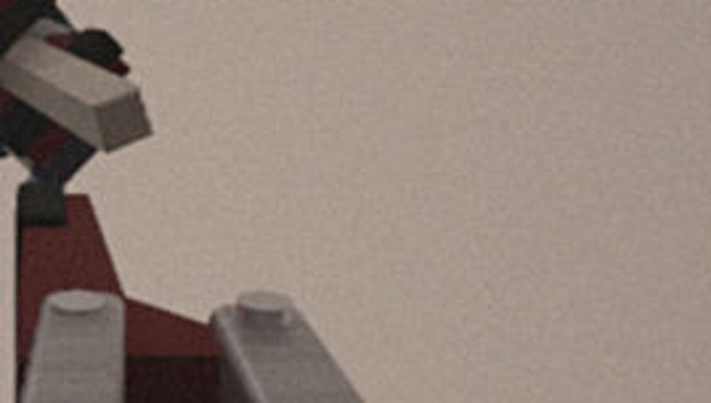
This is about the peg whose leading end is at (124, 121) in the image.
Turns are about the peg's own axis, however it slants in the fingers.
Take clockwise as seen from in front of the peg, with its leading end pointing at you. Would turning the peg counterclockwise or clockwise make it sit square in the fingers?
Counterclockwise
